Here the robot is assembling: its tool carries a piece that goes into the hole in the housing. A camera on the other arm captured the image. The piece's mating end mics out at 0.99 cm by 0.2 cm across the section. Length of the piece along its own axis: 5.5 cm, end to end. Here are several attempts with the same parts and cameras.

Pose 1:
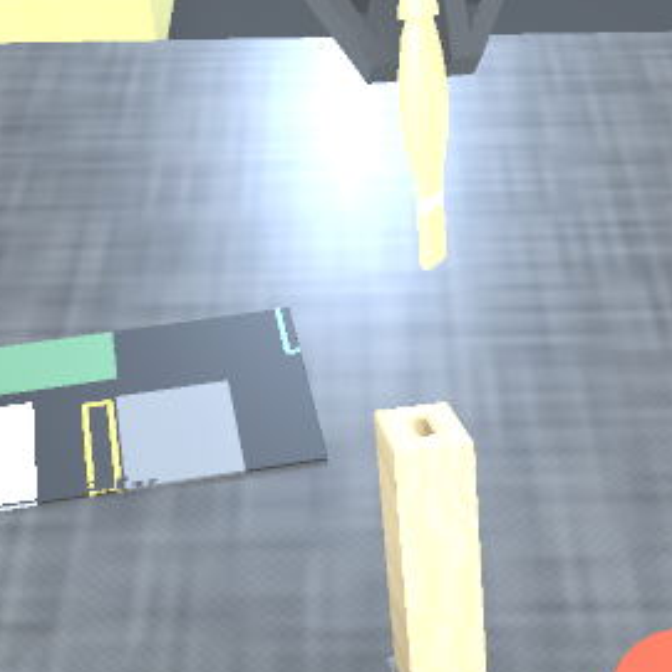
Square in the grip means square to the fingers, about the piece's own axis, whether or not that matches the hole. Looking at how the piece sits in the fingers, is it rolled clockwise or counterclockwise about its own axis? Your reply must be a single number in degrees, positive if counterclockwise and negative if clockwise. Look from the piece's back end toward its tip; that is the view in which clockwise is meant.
-28
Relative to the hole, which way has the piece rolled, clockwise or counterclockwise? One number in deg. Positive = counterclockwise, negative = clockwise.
-28
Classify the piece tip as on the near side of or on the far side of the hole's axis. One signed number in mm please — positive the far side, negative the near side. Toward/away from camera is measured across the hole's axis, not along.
-1.7
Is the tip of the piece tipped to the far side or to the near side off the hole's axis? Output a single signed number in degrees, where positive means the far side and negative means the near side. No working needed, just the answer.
0
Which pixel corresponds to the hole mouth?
[421, 424]
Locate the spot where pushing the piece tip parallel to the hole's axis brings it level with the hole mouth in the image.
[444, 426]

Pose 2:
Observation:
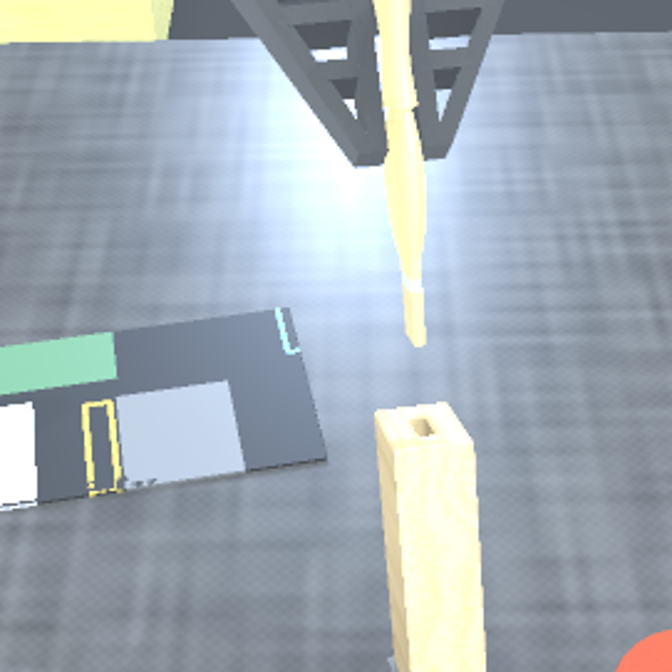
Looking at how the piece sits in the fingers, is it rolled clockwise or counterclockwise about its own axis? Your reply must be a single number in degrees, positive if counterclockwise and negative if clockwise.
0
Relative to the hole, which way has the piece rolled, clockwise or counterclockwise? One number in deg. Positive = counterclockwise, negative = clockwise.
0
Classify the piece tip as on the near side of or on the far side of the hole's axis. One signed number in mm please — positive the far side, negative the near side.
0.0
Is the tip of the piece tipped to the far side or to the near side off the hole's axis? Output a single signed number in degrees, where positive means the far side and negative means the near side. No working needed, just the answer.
0
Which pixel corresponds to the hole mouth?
[421, 424]
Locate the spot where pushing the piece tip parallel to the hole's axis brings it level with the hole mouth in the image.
[421, 424]

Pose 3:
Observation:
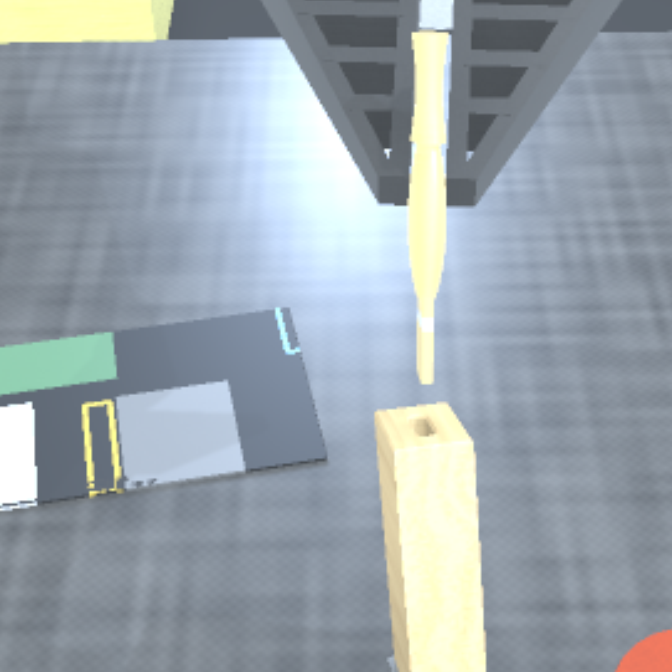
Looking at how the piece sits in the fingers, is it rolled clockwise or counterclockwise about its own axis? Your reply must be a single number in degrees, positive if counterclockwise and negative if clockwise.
7
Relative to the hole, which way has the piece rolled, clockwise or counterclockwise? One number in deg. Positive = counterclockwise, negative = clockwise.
-5
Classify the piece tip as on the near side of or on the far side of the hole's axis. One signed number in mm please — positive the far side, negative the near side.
-5.2
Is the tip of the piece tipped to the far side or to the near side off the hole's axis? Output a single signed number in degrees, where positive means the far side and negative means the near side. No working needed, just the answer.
-1
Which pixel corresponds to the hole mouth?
[421, 424]
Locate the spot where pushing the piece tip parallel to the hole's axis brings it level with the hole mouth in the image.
[428, 434]

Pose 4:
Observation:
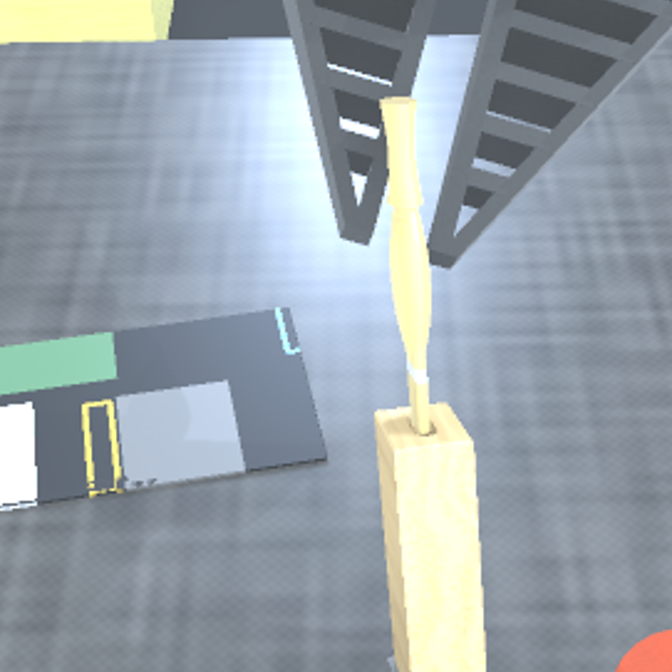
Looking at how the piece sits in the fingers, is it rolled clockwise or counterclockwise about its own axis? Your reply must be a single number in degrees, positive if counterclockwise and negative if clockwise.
10
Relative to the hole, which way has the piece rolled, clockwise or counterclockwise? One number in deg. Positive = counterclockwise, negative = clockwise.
0
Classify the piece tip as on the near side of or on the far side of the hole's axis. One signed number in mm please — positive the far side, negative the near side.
-0.3
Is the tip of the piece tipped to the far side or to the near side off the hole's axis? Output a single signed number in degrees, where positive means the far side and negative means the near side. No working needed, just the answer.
0
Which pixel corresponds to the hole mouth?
[421, 424]
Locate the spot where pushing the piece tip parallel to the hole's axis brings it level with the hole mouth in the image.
[420, 425]

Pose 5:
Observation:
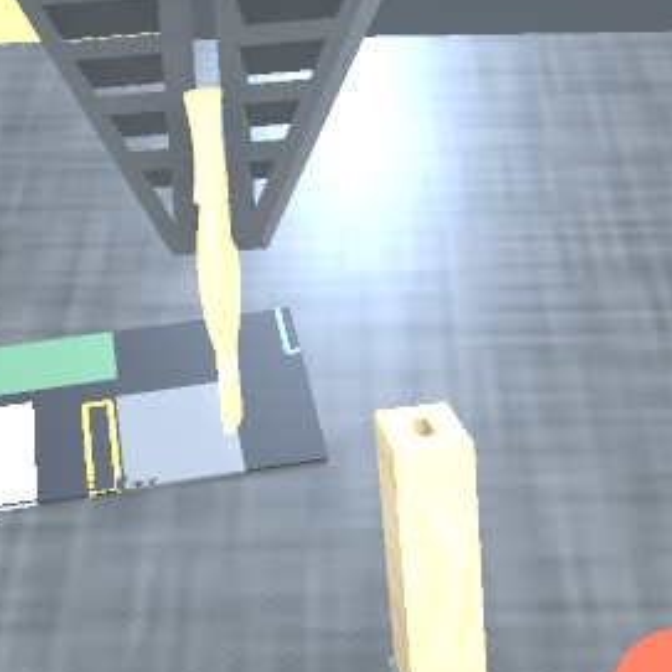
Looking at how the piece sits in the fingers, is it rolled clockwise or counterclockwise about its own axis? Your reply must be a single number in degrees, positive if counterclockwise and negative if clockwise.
-3
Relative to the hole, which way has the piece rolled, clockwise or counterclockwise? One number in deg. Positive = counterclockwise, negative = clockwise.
-12
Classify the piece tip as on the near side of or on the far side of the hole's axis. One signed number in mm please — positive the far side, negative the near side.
-3.7
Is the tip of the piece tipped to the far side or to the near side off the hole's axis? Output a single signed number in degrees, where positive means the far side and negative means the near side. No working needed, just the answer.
2
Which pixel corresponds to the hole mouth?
[421, 424]
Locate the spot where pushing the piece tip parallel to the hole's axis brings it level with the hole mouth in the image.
[236, 449]

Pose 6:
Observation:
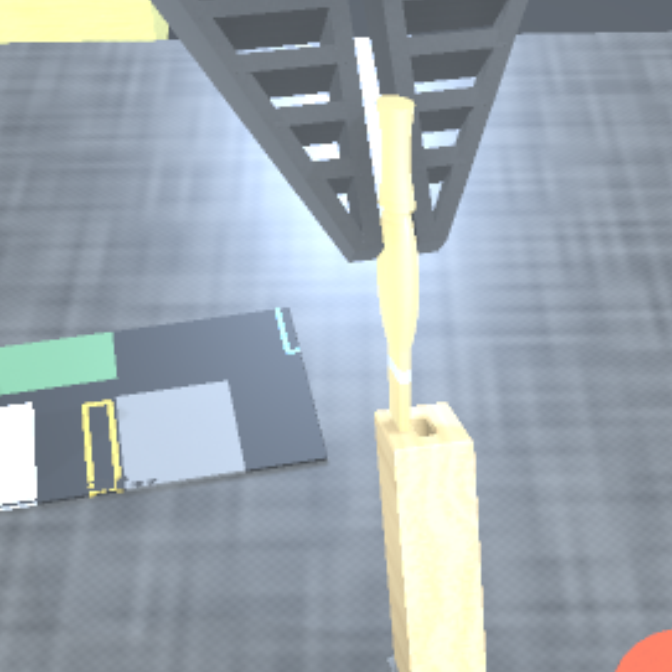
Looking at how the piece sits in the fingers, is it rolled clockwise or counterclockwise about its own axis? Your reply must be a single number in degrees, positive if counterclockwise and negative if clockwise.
0
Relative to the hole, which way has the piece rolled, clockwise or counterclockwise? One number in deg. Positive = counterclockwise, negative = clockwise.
3
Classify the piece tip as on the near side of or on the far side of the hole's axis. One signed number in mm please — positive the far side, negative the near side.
1.1
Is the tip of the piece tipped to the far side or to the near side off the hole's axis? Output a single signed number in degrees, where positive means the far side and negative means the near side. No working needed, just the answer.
5
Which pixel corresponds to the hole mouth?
[421, 424]
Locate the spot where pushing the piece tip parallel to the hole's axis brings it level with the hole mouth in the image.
[400, 424]

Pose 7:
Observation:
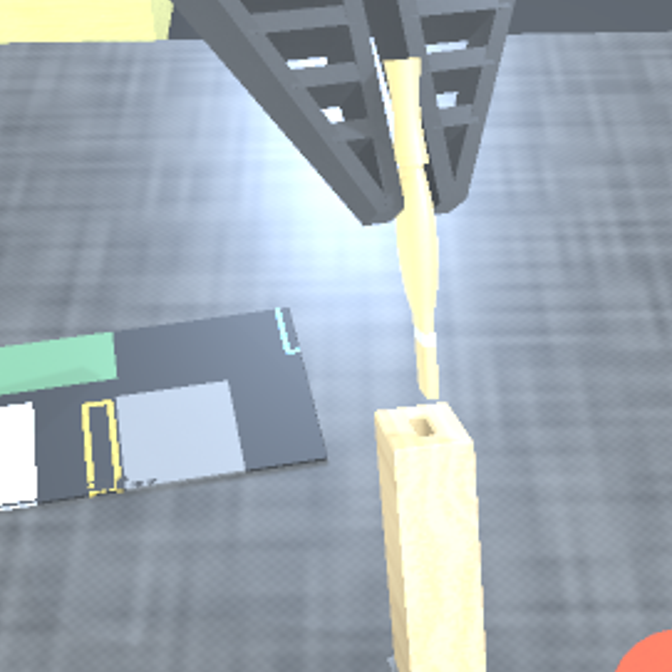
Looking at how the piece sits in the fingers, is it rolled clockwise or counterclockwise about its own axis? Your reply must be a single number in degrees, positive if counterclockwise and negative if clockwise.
-13
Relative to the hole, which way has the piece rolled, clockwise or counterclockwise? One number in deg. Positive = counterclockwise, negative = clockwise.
1
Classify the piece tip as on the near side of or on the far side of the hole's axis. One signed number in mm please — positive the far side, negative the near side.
-2.1
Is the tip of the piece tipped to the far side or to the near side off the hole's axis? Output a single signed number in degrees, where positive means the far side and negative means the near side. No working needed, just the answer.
-4
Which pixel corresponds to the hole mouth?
[421, 424]
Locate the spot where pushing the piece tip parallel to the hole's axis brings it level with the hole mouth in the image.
[431, 428]

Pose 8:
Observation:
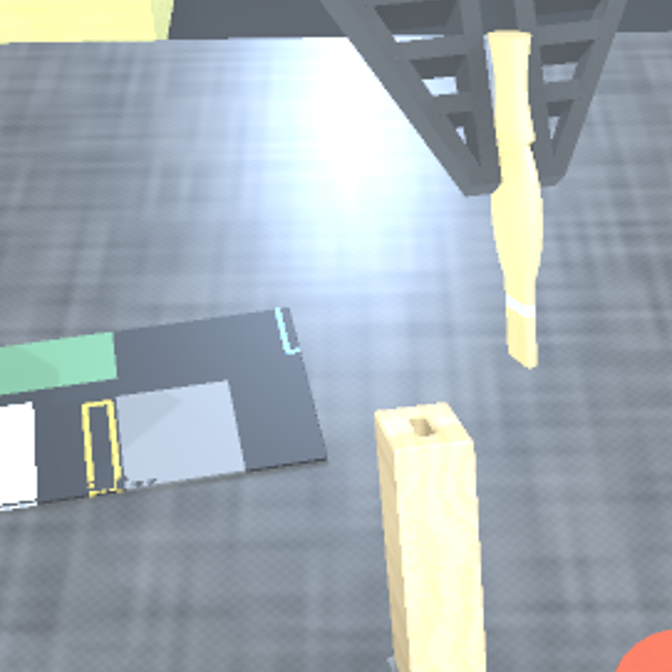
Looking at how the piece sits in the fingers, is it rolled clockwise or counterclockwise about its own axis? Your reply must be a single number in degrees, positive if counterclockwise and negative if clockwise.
8
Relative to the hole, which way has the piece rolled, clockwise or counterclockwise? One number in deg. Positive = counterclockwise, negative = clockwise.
8
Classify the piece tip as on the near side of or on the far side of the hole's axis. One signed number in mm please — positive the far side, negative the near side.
7.0
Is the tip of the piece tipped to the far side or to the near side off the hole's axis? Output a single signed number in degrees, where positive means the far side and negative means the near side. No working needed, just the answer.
3
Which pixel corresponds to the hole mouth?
[421, 424]
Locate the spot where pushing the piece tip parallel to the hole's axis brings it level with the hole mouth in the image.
[524, 405]
